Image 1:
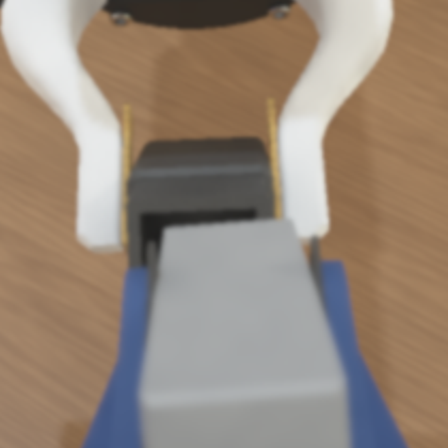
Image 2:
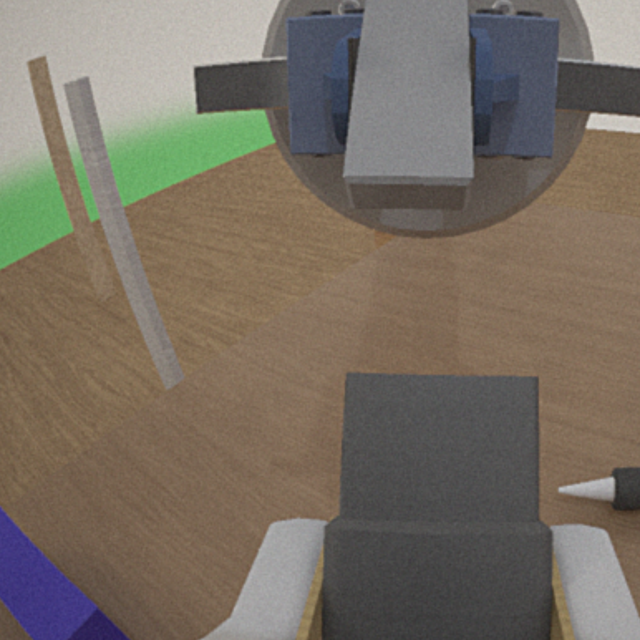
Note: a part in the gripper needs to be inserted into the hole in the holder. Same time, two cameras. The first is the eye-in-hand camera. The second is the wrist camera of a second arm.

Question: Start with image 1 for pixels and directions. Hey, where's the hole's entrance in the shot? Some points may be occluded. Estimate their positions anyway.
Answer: (199, 241)

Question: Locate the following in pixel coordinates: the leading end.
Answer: (231, 251)

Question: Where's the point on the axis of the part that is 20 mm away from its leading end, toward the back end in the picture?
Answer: (235, 306)

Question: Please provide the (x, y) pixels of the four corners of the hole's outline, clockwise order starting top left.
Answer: (139, 212), (256, 208), (258, 269), (141, 273)

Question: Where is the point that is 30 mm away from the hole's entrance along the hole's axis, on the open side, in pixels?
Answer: (193, 303)

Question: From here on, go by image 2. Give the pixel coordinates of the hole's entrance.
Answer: (441, 385)

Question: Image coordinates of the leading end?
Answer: (408, 197)

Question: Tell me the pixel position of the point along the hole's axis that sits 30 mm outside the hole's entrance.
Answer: (446, 168)

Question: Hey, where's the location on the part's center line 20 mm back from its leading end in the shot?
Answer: (413, 80)

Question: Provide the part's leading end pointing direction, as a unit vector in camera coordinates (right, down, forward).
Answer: [-0.01, 0.93, -0.36]

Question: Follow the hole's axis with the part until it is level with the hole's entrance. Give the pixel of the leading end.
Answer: (400, 377)

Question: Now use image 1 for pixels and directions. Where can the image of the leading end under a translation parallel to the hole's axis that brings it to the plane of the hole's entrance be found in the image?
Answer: (229, 211)

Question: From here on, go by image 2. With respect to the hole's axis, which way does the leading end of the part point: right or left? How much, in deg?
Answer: Right, 1°

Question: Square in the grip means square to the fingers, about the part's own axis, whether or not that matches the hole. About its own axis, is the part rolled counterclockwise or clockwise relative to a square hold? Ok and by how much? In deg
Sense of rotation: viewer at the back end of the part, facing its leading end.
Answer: Counterclockwise, 2°

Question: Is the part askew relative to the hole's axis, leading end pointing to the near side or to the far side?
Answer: Near side

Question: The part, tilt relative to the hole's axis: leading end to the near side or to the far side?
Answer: Near side

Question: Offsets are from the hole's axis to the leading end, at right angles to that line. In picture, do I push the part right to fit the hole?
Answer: Yes

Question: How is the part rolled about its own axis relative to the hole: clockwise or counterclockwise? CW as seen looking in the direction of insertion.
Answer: Counterclockwise

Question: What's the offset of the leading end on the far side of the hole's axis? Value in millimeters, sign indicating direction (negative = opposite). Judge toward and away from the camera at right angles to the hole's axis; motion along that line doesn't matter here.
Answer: -4.0

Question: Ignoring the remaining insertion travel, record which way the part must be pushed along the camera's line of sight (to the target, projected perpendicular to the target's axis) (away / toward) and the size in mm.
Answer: Away, 4.0 mm
